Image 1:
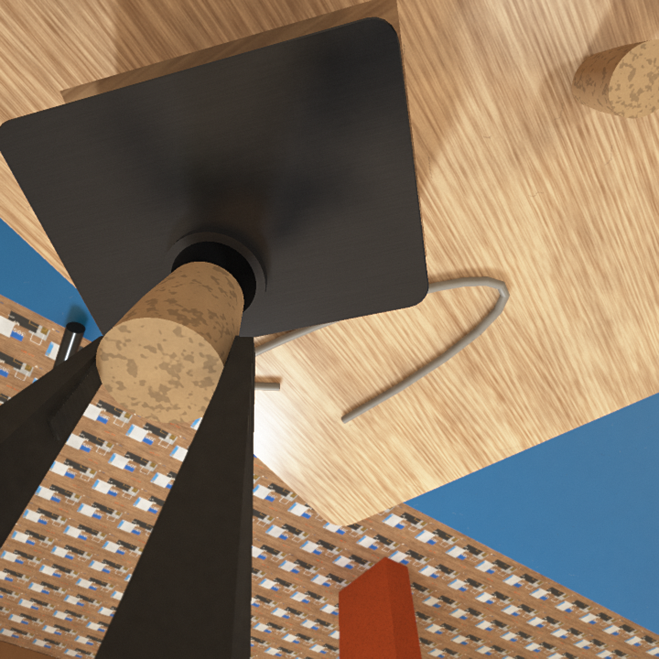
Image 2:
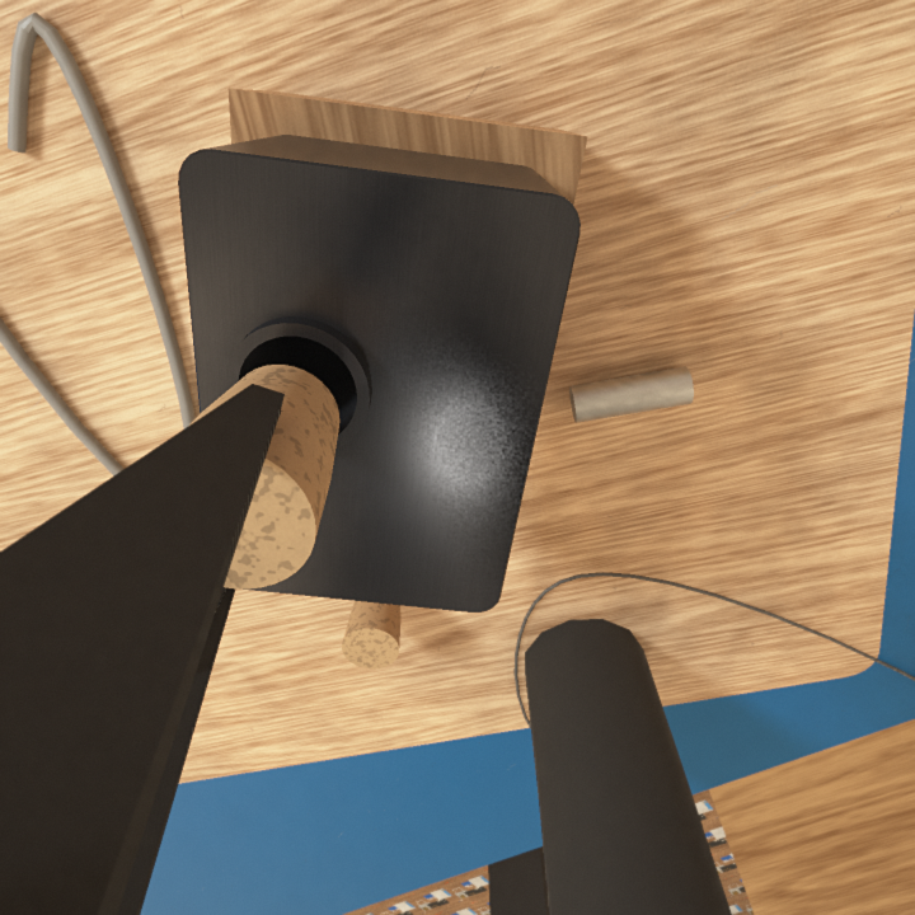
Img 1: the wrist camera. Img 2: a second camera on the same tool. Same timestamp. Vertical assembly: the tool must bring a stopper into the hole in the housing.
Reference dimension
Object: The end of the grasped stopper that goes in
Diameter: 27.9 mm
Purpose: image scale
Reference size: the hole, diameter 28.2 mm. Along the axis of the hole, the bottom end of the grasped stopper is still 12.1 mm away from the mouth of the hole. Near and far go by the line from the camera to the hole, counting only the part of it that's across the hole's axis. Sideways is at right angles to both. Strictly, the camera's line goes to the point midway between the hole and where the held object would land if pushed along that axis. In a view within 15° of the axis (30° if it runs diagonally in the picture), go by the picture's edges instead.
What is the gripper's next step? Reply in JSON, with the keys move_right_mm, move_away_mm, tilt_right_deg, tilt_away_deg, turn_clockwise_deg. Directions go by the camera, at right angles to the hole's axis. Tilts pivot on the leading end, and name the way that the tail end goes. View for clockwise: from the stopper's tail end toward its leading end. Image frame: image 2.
{"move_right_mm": 0.0, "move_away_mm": 0.0, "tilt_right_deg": 0, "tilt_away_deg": 0, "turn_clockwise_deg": 0}
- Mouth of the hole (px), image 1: (213, 282)
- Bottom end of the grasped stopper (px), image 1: (204, 298)
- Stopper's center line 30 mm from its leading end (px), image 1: (174, 351)
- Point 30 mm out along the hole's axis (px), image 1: (188, 327)
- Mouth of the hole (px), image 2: (297, 393)
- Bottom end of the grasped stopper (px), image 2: (285, 415)
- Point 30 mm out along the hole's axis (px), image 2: (263, 455)
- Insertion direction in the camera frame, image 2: [0.02, -0.50, 0.86]
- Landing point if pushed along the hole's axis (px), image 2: (297, 393)
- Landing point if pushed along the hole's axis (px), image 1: (213, 282)
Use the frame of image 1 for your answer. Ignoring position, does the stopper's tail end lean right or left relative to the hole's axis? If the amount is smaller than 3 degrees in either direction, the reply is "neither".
neither
